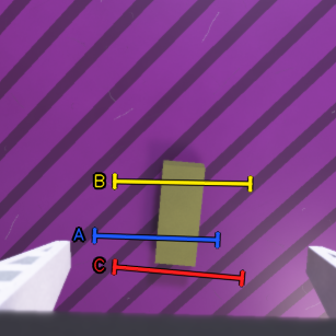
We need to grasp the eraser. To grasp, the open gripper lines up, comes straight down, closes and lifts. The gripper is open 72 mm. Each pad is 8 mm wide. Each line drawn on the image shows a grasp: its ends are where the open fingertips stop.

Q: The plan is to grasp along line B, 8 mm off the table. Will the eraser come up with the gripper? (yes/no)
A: yes
